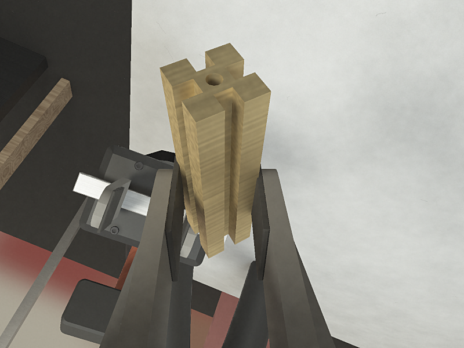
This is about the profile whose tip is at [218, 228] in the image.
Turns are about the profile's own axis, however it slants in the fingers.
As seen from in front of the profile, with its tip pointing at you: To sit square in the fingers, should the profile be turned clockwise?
No
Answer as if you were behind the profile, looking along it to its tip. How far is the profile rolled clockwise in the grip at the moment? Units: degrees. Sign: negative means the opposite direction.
-28
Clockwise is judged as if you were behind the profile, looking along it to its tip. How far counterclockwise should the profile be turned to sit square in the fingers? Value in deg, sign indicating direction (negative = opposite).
-28
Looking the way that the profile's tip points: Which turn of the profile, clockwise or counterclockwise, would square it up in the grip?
Clockwise
